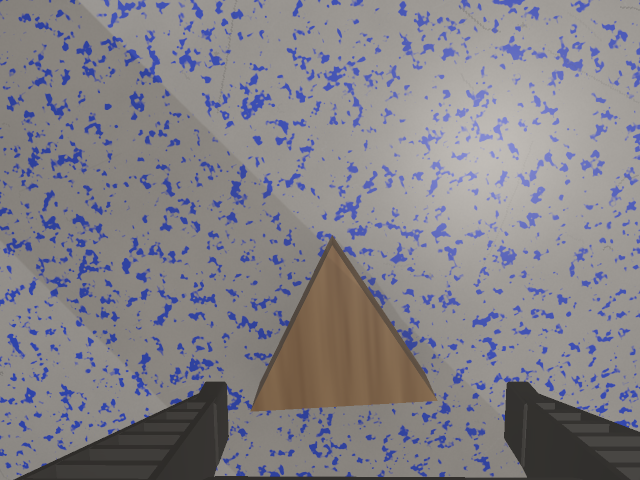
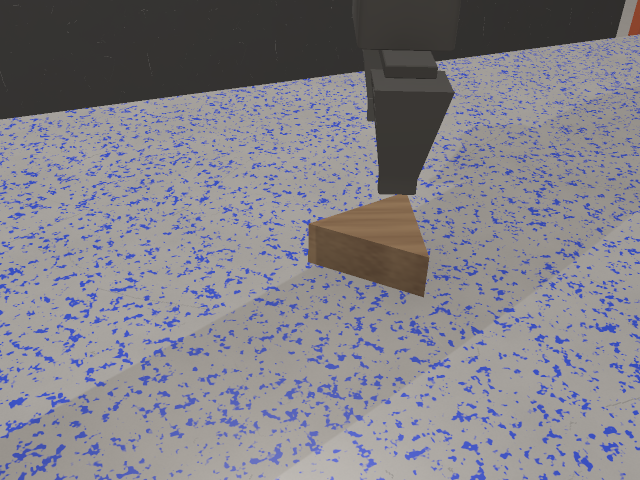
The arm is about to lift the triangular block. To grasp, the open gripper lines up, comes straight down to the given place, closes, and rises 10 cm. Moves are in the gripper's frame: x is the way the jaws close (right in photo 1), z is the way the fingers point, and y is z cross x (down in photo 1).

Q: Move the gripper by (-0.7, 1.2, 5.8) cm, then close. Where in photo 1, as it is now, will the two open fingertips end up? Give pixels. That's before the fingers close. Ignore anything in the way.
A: (239, 372) and (440, 372)

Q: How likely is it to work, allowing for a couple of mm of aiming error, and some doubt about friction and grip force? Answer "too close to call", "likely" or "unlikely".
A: likely

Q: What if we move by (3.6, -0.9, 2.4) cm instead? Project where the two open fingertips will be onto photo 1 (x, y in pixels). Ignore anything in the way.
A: (343, 351) and (586, 351)

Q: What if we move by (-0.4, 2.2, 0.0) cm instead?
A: (218, 476) and (488, 478)

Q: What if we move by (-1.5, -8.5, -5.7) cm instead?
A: (59, 104) and (548, 99)
